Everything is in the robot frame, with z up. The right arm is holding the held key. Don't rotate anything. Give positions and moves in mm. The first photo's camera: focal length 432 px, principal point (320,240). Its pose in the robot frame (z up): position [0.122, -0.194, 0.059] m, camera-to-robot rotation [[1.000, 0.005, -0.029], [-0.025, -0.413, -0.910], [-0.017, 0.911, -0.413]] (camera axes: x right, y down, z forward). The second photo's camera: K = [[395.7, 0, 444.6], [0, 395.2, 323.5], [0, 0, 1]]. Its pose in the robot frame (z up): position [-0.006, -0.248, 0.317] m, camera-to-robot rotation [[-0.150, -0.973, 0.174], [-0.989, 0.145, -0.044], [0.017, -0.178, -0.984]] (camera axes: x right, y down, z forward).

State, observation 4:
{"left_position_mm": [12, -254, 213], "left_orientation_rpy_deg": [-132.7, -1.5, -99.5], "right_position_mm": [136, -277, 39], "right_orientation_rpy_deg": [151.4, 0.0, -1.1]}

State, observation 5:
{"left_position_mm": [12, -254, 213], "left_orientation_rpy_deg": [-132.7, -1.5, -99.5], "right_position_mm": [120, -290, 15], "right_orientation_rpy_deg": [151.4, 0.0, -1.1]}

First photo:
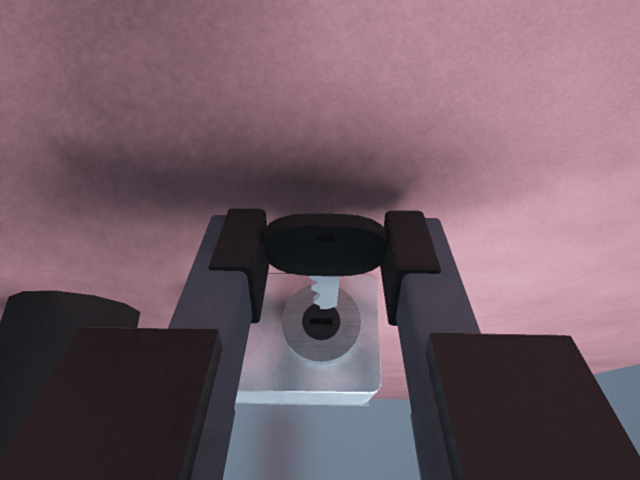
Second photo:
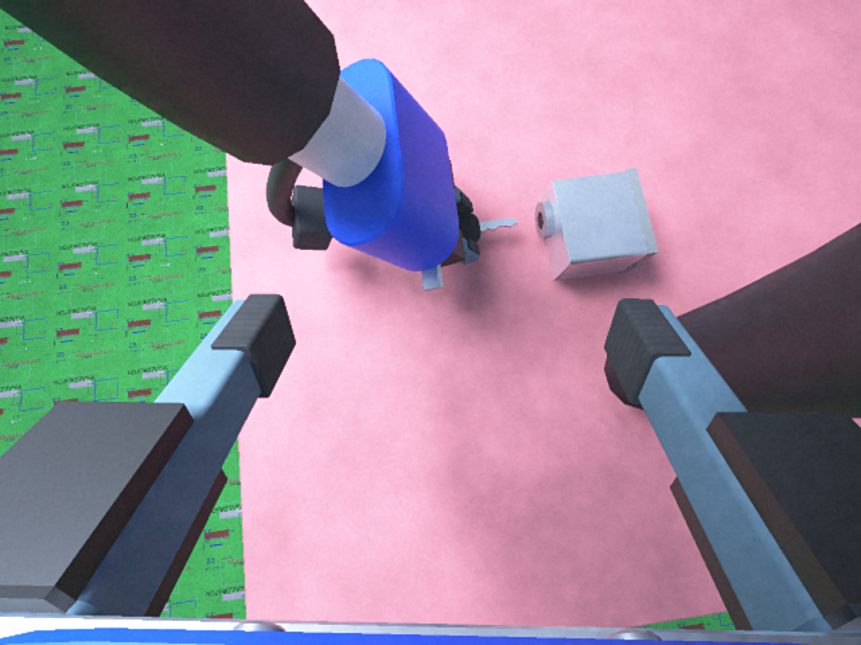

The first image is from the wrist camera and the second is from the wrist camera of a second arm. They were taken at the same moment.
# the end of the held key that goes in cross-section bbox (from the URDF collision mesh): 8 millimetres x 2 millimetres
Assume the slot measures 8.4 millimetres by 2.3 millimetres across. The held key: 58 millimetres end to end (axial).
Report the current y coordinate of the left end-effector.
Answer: -254 mm
